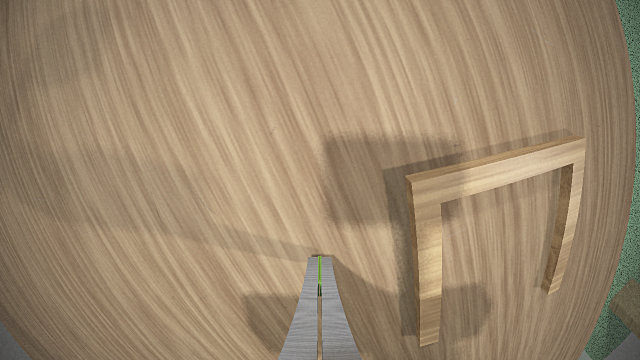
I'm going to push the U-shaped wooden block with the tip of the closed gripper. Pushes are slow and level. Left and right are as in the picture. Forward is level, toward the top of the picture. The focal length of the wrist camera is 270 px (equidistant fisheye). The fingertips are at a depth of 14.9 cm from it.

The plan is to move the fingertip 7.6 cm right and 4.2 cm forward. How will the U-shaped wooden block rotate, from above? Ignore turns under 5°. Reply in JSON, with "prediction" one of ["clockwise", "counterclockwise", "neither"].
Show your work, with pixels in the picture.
The push goes from (319, 262) to (457, 192).
In the picture, it goes mostly right.
The center of mass is at (510, 227).
The push's line passes above the center of mass.
Pushing right, above the center of mass, turns it clockwise.
Answer: {"prediction": "clockwise"}

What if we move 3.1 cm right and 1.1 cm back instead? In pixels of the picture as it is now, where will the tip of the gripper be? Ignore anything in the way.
(371, 276)

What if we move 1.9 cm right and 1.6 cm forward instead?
(354, 237)

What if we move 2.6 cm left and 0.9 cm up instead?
(271, 271)

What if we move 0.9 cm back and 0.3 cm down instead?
(319, 271)
